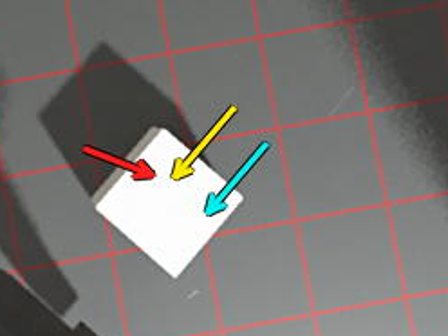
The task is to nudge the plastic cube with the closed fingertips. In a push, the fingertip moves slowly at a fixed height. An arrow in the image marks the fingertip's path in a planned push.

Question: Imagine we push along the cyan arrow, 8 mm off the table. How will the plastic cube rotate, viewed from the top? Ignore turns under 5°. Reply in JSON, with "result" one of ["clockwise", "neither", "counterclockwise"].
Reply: {"result": "clockwise"}
